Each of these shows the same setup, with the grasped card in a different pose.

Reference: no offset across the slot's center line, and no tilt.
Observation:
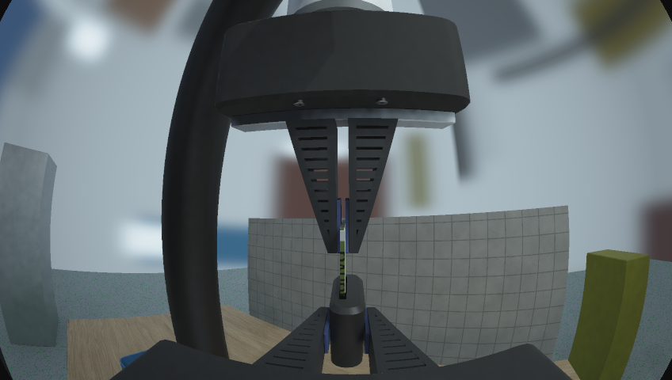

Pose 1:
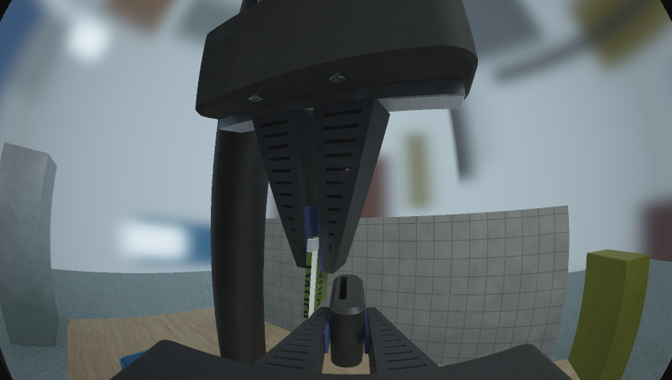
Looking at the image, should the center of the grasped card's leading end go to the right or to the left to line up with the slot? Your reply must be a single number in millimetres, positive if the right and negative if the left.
13
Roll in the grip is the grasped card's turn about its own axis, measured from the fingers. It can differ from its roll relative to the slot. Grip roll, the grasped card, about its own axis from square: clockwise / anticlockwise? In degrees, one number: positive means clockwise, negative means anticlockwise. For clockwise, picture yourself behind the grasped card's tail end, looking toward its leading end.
-11
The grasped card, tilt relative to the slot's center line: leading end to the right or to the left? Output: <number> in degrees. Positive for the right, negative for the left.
-5
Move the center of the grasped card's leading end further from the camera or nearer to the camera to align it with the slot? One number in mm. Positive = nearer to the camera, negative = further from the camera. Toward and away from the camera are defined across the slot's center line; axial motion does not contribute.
-21
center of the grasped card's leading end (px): (315,306)
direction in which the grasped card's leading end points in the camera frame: [-0.08, 1.00, -0.03]

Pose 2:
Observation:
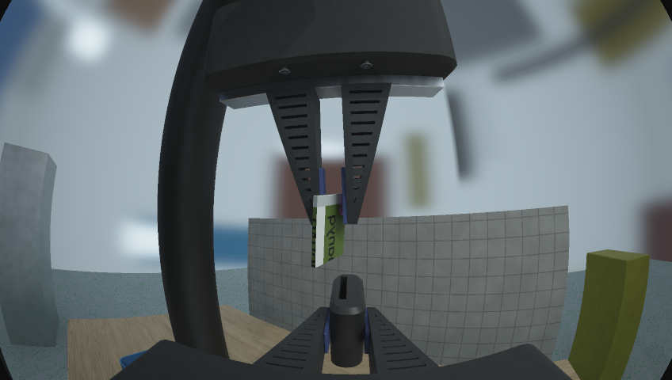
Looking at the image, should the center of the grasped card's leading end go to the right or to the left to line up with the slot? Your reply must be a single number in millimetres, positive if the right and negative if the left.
7
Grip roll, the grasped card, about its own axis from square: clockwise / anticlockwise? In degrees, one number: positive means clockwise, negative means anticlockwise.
29
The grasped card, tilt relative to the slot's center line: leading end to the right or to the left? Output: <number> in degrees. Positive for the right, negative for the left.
-3
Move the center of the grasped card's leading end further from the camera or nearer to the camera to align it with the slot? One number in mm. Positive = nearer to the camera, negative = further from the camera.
-3
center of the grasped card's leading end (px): (328,260)
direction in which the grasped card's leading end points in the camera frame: [-0.05, 1.00, 0.07]

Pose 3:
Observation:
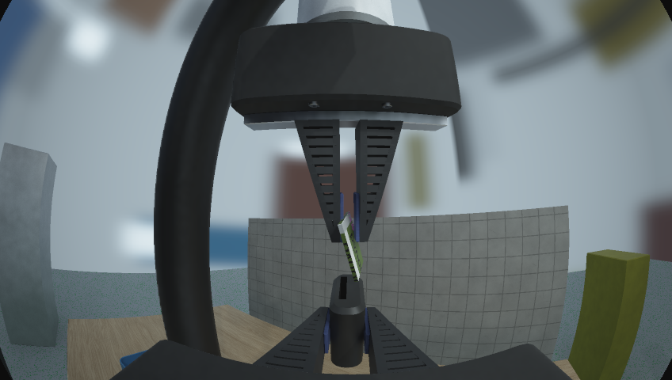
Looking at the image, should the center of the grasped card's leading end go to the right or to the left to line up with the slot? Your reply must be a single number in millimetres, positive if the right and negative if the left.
-8
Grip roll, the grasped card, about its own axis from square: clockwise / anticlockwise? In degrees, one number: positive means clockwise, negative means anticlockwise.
14
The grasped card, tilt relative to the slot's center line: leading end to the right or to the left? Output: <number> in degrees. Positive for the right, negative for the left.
15
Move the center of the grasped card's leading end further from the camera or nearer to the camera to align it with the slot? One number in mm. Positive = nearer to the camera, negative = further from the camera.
12
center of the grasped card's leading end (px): (359,270)
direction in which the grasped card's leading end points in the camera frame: [0.27, 0.96, 0.10]

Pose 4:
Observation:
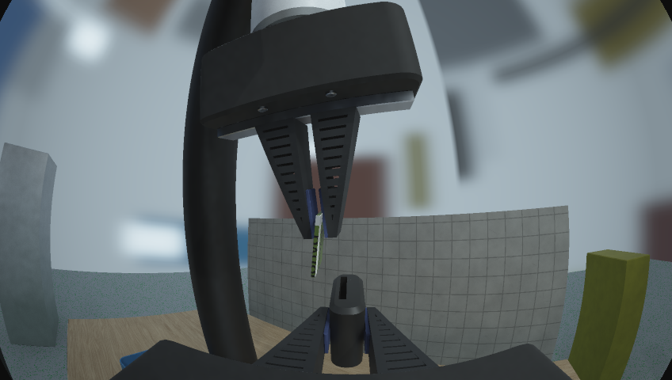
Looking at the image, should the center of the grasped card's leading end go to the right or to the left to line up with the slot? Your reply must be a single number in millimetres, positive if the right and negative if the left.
14
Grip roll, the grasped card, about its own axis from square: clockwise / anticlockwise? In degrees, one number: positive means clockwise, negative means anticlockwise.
-6
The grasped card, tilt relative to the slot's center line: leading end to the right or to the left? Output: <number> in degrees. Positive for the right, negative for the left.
-6
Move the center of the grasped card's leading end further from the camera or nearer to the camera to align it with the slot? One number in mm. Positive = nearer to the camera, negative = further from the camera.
11
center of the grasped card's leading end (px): (316,268)
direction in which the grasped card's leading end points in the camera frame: [-0.10, 0.99, 0.07]

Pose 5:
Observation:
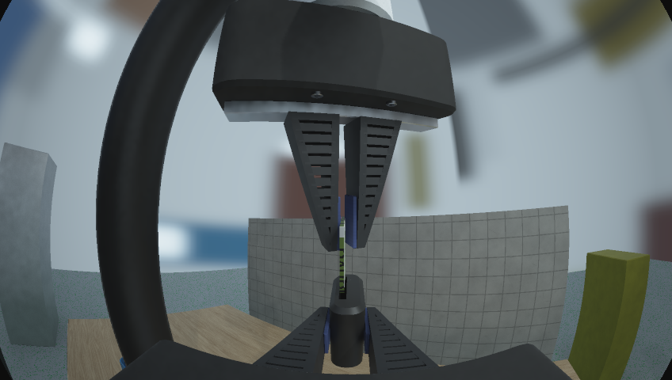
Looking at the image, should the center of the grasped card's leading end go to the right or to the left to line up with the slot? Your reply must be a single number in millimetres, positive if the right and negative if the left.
0
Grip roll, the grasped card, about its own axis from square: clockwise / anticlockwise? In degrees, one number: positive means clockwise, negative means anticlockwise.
21
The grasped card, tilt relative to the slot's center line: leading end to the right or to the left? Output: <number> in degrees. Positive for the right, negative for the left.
0
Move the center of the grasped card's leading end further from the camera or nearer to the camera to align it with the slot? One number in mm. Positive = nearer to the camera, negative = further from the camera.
0
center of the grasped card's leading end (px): (342,281)
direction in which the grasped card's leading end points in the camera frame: [0.01, 1.00, 0.07]

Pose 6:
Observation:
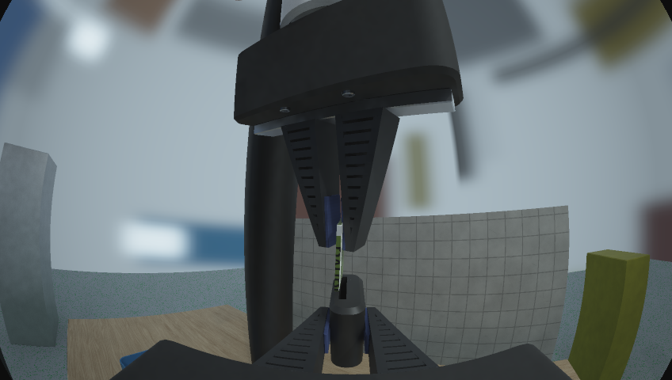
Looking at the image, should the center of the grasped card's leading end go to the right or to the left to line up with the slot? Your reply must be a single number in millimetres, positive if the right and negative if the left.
2
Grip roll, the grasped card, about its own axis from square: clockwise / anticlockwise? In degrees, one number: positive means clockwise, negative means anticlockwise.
-26
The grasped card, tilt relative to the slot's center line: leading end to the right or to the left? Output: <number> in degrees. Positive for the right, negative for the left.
-3
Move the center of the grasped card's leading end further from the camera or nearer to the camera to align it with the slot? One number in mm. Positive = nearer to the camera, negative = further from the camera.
1
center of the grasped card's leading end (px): (339,281)
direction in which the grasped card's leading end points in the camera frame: [-0.04, 1.00, 0.05]

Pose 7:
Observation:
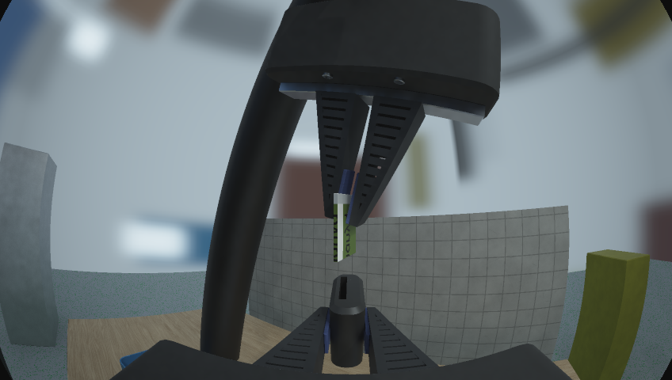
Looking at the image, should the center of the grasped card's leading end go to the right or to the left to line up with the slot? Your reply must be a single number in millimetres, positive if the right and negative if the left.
-1
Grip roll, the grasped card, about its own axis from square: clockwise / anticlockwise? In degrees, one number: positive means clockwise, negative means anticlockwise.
2
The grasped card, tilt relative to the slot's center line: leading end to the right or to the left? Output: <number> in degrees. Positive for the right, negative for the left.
0
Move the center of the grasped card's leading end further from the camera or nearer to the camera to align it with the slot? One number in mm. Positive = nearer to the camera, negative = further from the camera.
4
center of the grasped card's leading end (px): (345,257)
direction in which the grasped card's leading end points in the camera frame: [0.00, 1.00, -0.07]
